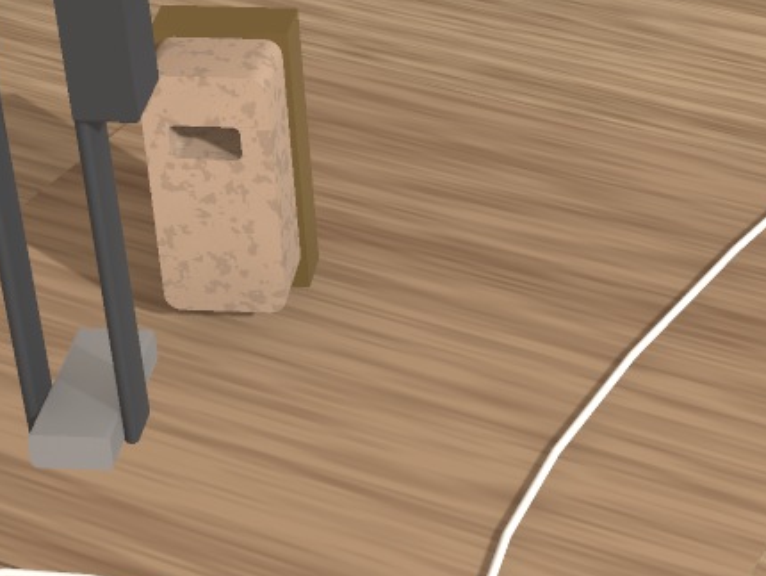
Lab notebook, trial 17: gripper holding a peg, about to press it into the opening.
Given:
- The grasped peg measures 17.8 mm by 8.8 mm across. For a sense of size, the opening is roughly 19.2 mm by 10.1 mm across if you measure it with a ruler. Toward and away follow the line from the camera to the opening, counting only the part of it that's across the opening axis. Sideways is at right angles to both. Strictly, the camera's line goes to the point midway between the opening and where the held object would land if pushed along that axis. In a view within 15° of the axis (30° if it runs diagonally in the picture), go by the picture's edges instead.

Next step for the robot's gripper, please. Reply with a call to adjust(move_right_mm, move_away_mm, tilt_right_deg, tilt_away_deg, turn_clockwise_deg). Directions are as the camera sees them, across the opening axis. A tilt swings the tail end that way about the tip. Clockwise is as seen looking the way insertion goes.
adjust(-0.2, -0.5, 0, 0, 0)
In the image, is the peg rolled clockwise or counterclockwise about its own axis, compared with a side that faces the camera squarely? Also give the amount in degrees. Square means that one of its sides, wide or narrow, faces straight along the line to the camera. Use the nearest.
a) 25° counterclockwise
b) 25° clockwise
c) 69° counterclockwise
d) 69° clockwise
a
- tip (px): (118, 344)
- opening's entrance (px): (205, 143)
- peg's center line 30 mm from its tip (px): (81, 427)
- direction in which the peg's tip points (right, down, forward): [0.06, -0.49, 0.87]
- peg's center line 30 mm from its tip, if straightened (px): (81, 427)
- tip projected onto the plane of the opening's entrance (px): (205, 144)
